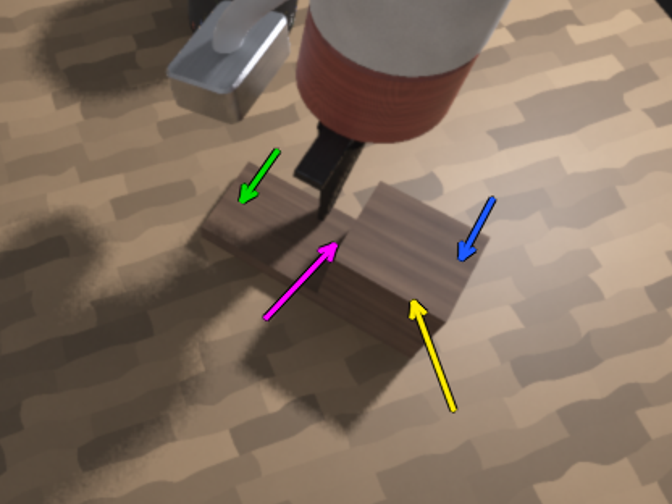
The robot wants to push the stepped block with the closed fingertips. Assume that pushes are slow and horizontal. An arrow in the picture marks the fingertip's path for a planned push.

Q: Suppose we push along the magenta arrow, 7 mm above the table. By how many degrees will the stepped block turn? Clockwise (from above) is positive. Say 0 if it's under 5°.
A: 34
